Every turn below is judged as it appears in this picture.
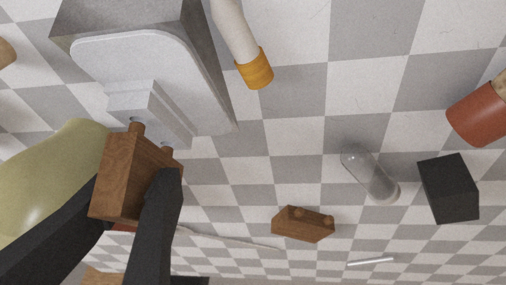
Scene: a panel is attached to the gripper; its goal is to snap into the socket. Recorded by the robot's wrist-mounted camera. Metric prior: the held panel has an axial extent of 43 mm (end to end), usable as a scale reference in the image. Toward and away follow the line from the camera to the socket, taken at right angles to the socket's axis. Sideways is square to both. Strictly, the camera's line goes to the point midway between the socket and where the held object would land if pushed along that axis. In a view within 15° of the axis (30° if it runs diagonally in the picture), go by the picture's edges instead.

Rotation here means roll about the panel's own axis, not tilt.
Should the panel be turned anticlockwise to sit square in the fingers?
No
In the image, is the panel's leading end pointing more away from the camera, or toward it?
Away
